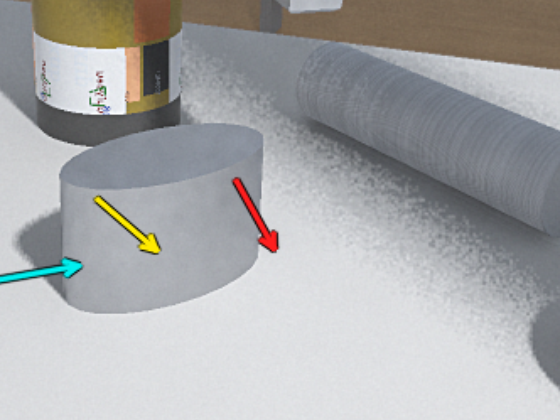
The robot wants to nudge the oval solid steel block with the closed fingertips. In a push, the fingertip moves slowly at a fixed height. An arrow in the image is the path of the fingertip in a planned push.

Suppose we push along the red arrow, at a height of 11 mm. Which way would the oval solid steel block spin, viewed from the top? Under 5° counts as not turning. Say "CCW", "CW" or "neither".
CW
